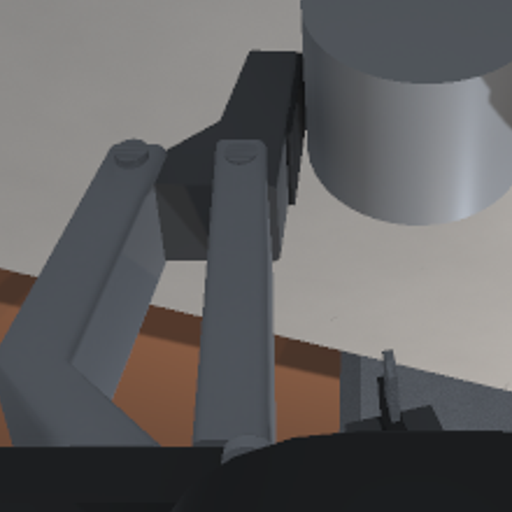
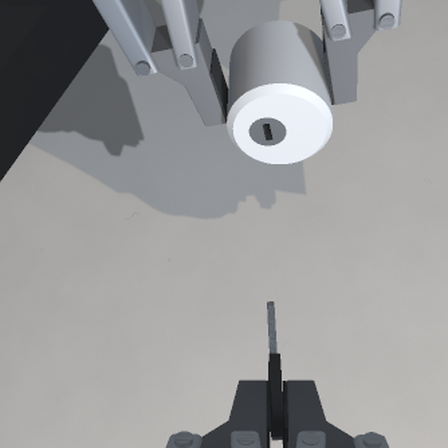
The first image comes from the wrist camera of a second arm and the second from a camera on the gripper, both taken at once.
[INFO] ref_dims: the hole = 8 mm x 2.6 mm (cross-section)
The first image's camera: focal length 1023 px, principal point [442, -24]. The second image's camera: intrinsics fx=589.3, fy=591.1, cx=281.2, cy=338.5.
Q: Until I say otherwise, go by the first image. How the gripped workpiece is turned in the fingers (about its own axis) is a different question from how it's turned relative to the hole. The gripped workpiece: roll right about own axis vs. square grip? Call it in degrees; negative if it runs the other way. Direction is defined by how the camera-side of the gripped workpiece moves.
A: 0

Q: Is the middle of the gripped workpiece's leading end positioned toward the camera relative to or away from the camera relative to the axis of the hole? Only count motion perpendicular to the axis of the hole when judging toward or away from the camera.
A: Away

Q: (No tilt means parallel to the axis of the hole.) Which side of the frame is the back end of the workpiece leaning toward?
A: Right

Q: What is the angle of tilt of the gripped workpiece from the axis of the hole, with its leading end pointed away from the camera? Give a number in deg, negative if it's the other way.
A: +1
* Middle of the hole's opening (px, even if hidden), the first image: [391, 150]
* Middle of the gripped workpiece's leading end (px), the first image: [388, 354]
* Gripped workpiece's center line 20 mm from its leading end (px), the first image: [392, 405]
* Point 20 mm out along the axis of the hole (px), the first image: [390, 224]
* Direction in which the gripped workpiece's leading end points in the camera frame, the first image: [-0.01, -0.81, -0.59]
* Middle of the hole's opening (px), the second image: [267, 132]
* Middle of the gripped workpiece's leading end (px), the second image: [270, 303]
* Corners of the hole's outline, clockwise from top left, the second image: [262, 124], [269, 123], [273, 139], [266, 140]
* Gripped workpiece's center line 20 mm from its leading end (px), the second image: [273, 361]
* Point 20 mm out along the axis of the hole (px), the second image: [267, 175]
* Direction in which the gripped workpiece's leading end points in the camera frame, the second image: [-0.06, -0.89, 0.46]
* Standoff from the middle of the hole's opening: 68.0 mm
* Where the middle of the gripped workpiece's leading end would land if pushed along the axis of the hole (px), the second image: [271, 139]
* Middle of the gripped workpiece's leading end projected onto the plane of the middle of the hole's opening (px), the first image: [394, 135]

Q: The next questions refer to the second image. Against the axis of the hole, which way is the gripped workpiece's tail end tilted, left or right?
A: Right
